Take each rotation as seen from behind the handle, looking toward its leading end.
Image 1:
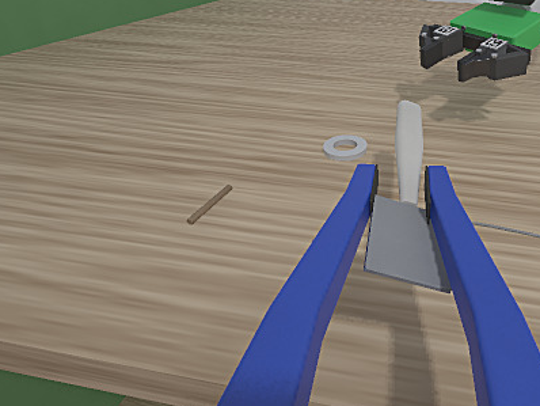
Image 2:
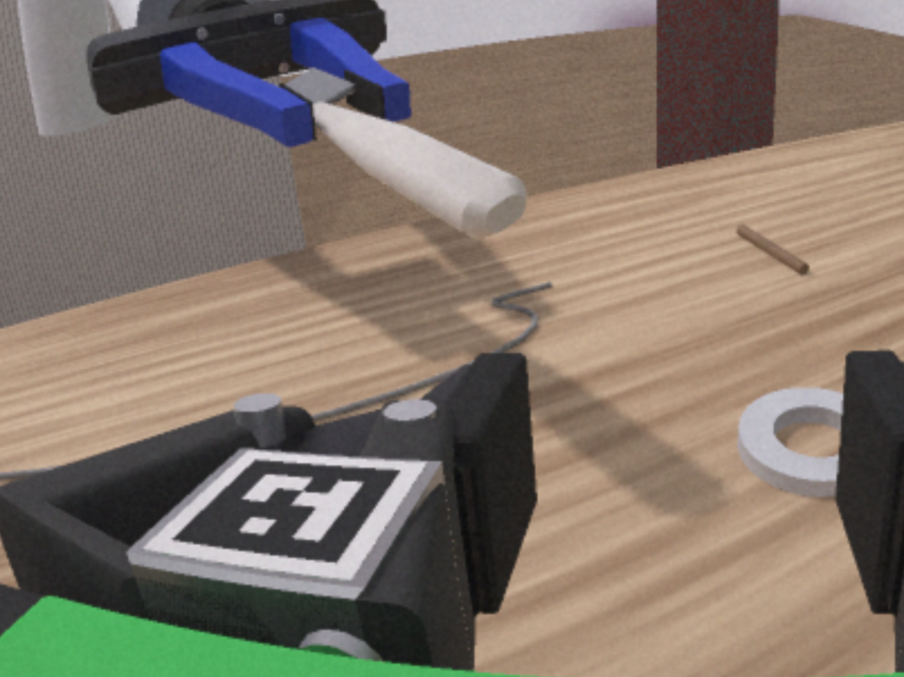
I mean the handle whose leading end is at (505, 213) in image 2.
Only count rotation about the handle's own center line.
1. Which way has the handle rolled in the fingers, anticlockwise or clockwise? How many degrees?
clockwise, 18 deg
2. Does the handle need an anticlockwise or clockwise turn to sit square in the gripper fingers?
anticlockwise
